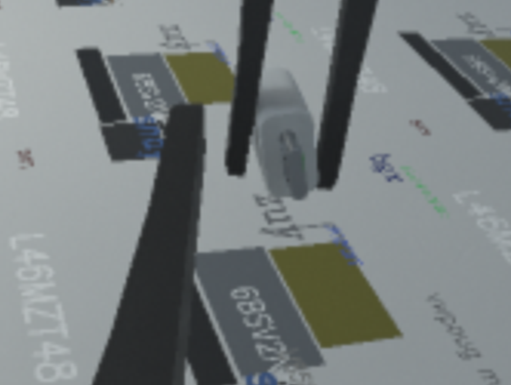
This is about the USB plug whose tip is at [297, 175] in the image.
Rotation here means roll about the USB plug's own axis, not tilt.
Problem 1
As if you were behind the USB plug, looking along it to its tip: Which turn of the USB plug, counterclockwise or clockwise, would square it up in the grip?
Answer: Counterclockwise
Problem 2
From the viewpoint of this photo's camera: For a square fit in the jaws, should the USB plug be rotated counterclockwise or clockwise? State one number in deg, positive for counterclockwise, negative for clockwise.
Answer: -18
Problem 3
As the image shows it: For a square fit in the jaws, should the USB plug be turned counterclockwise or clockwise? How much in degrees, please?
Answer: 18 deg clockwise
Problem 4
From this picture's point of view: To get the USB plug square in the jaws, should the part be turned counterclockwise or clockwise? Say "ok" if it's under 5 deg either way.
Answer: Clockwise
